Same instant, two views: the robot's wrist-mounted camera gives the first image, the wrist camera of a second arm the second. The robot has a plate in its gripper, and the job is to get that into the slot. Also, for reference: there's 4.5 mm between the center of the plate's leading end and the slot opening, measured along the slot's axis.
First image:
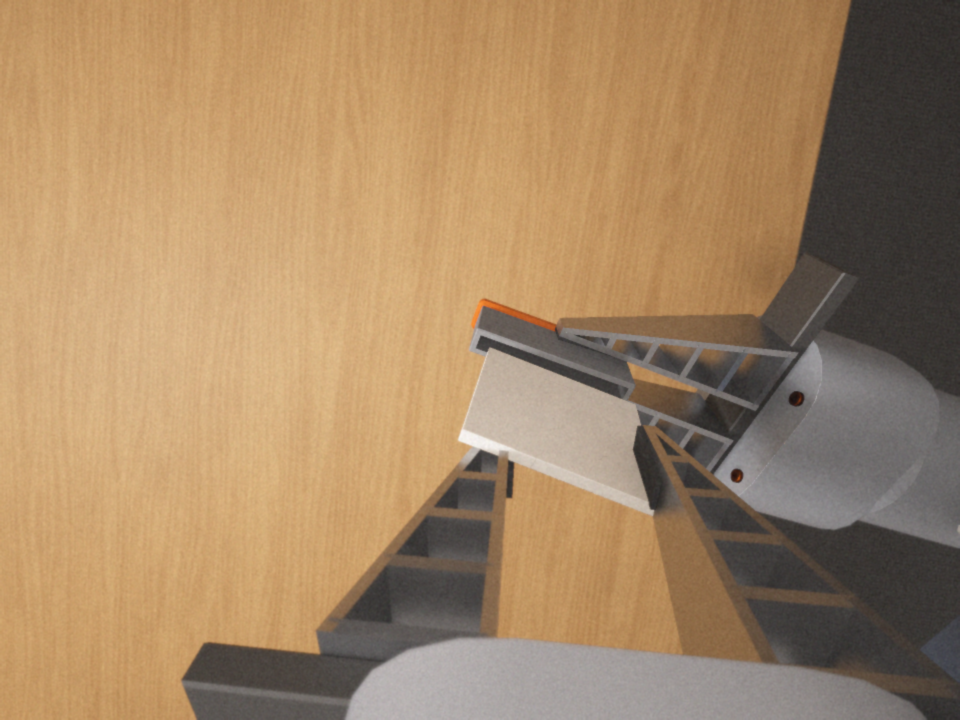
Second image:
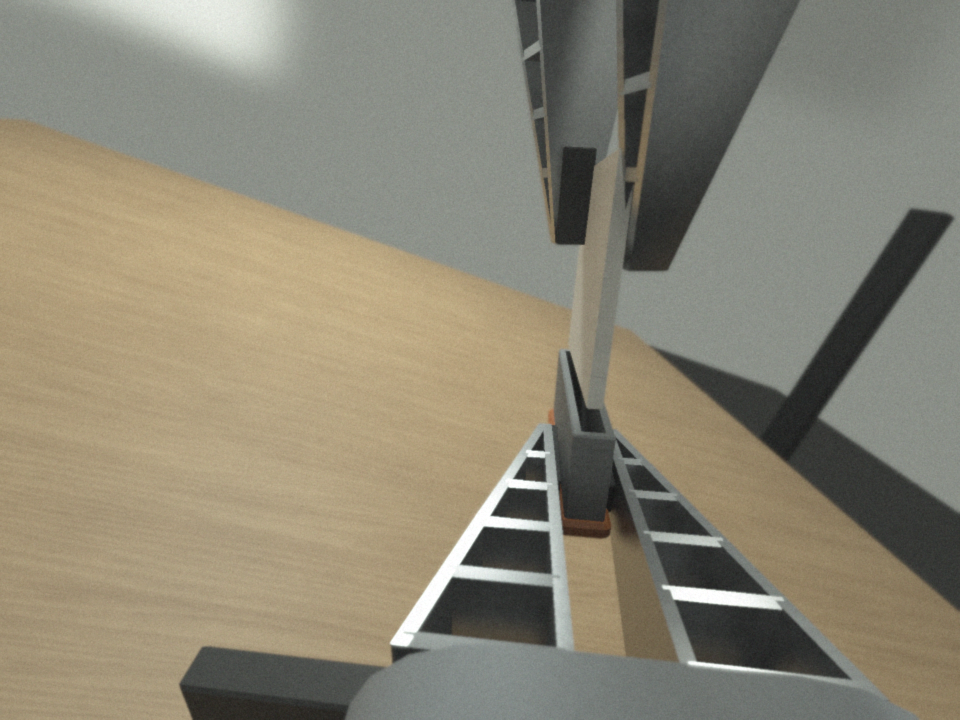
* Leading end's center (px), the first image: [560, 379]
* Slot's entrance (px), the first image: [552, 368]
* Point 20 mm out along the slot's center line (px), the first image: [554, 401]
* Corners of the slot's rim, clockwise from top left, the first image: [480, 335], [628, 388], [621, 400], [475, 348]
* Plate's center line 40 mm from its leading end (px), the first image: [560, 455]
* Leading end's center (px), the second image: [582, 371]
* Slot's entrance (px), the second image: [581, 384]
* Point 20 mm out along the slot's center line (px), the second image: [590, 305]
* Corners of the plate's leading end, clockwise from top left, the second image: [568, 345], [579, 346], [602, 409], [586, 408]
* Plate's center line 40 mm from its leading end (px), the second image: [603, 197]
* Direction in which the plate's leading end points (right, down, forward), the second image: [-0.06, 0.96, 0.28]
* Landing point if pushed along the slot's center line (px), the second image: [580, 388]
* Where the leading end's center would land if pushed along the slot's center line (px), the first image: [559, 373]

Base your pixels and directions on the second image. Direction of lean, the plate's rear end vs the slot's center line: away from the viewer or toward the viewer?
Away

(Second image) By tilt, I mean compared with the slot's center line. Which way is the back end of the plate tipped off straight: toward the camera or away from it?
The back end is tipped away from the camera.

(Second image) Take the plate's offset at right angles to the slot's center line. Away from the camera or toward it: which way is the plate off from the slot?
toward

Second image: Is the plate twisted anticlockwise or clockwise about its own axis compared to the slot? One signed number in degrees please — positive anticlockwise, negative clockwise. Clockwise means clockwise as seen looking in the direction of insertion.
0

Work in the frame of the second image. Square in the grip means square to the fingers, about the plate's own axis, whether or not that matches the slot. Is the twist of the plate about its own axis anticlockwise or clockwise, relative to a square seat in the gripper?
Clockwise

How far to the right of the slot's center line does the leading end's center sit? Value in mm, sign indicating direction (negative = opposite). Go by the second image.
-0.3

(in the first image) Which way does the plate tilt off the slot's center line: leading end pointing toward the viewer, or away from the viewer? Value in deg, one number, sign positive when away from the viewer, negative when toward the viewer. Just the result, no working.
3

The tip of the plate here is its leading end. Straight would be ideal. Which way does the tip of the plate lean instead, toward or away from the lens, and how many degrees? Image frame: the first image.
Away from the lens, 3°
